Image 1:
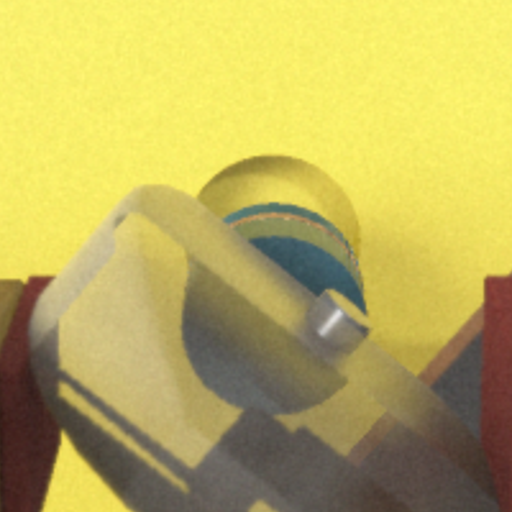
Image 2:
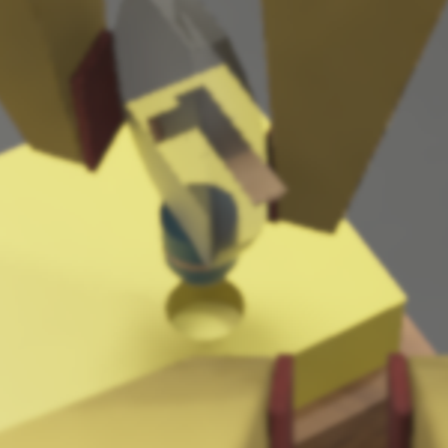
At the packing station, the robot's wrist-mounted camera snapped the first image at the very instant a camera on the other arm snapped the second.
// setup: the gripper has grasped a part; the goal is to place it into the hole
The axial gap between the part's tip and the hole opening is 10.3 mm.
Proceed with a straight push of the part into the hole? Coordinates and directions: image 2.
Yes. It's lined up and straight, so guide it straight in.
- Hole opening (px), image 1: (272, 241)
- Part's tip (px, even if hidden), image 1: (274, 281)
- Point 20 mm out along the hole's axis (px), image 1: (271, 332)
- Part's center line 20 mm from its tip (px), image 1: (274, 384)
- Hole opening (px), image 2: (205, 305)
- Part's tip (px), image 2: (202, 259)
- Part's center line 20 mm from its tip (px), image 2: (193, 156)
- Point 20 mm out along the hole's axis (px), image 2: (196, 212)
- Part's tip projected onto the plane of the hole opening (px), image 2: (206, 305)
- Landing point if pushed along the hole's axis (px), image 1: (274, 238)

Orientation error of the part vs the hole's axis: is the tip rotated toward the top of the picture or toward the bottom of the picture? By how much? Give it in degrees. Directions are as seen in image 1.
0°
